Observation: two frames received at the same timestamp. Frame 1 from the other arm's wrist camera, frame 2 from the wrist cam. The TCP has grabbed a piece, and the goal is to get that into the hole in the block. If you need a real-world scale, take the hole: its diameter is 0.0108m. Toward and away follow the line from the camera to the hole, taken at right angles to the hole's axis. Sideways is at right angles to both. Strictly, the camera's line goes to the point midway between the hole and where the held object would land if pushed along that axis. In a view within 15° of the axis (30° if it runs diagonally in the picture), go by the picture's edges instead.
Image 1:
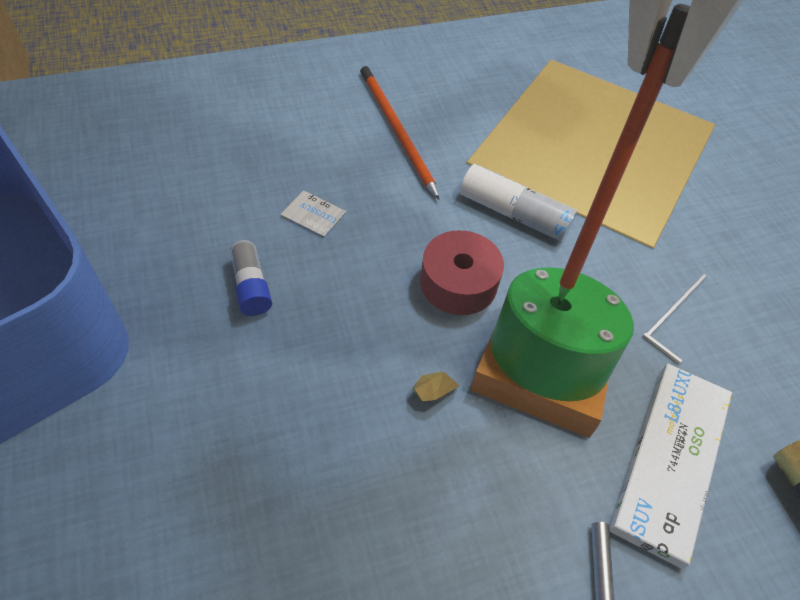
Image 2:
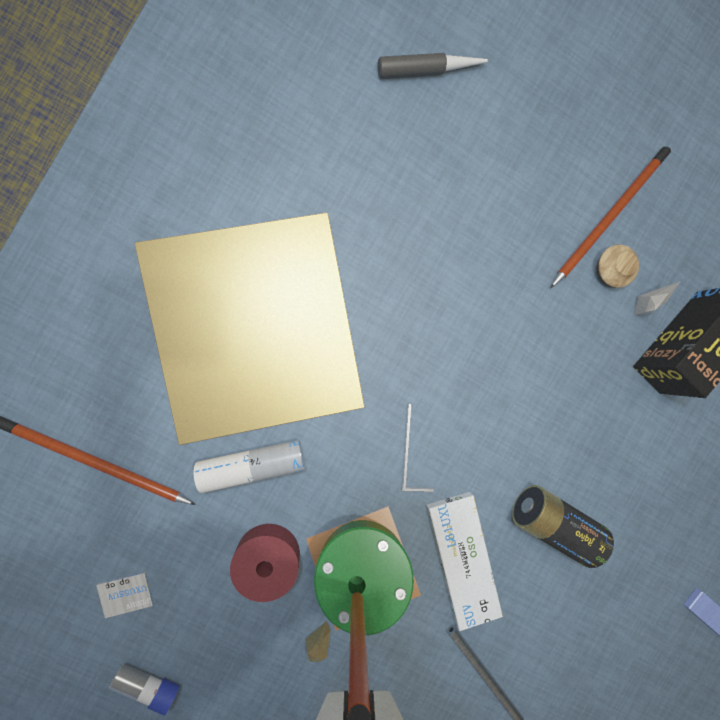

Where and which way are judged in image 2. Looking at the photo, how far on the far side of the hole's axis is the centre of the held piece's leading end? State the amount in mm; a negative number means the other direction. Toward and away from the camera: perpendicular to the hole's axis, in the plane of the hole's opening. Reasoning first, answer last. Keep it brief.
Image 2: leading end at (356, 592), hole at (356, 585)
Image 1: leading end at (558, 304), hole at (560, 303)
Let g be the gap along the axis, d the offset away from image 2's camera, and s the offset to the right in image 2
s ≈ 0.0 mm
In image 2 it looks 3.7 mm out along the axis: 0.26 g + 0.97 d = 3.7
In image 1 it looks -1.0 mm out along the axis: 0.81 g - 0.56 d - 0.16 s = -1.0
Solving: g = 1.2 mm, d = 3.5 mm
Answer: 3.5
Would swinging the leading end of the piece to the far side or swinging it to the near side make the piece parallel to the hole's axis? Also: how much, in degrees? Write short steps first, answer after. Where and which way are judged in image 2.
Leading end at (356, 592)
50 mm back along its center line: (357, 623)
If it were straight, that would be at (357, 623)
The difference has a component of 0.0 px to the far side
At about 2.23 px/mm, that's 0.0 / 2.23 = 0.0 mm
Its back end leans asin(0.0 / 50) = 0° that way
Answer: 0°
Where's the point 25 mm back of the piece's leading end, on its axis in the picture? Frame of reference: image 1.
(575, 263)
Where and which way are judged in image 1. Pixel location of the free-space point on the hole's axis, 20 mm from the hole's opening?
(574, 271)
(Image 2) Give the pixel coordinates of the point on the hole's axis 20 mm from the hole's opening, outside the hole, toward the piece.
(357, 595)
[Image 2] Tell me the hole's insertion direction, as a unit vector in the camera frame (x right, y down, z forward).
[-0.01, 0.22, 0.98]
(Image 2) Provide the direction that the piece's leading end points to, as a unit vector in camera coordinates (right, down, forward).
[-0.01, 0.22, 0.98]
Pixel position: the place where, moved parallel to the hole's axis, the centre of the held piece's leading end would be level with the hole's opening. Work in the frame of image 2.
(356, 591)
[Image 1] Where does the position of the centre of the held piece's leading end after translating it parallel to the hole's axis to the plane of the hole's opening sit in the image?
(557, 306)
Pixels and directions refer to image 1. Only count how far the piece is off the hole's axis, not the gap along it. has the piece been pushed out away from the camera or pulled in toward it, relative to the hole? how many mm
pulled in toward the camera, 3.4 mm
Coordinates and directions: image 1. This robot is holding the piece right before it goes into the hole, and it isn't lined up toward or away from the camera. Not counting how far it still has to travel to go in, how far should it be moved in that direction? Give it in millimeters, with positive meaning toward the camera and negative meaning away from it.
-3.4 mm
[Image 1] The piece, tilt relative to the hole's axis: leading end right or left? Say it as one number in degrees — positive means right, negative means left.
0
